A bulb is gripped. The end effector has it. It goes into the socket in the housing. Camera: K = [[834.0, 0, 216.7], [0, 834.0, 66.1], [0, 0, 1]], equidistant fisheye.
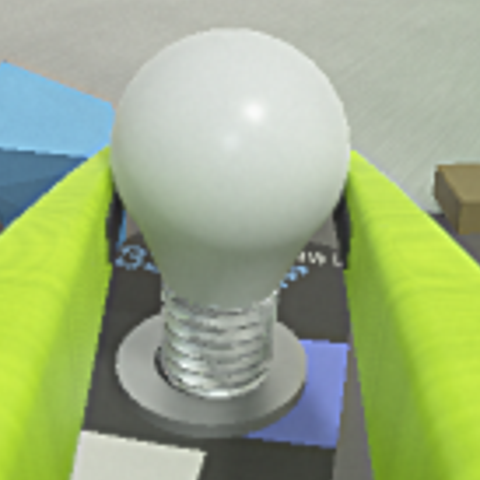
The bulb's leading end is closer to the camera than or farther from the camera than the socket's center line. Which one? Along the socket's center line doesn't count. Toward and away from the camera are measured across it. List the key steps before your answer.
Leading end at (215, 364), socket at (211, 359)
Gap along the axis ≈ 0.9 mm
Pushed straight in, it lands at (215, 368)
Its miss has a component of 8.7 px closer to the camera
Scale that way ≈ 4.13 px/mm
Offset = 8.7 / 4.13 = 2.1 mm
=> Closer
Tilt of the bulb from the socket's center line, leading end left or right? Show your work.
Leading end at (215, 364)
50 mm back along its center line: (236, 48)
If it were straight, that would be at (219, 48)
The difference has a component of 17.3 px right
At about 8.06 px/mm, that's 17.3 / 8.06 = 2.1 mm
Its top leans asin(2.1 / 50) = 2° that way, so its leading end points left
=> Left
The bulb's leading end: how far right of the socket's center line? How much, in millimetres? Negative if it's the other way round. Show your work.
Leading end at (215, 364), socket at (211, 359)
Gap along the axis ≈ 0.9 mm
Pushed straight in, it lands at (215, 368)
Its miss has a component of 3.3 px right
Scale that way ≈ 6.57 px/mm
Offset = 3.3 / 6.57 = 0.5 mm
=> 0.5
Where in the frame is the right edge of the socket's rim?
(269, 360)
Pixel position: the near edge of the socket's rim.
(211, 397)
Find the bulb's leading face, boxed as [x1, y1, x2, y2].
[164, 333, 265, 397]
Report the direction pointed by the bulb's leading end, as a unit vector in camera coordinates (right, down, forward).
[-0.05, 0.94, 0.34]
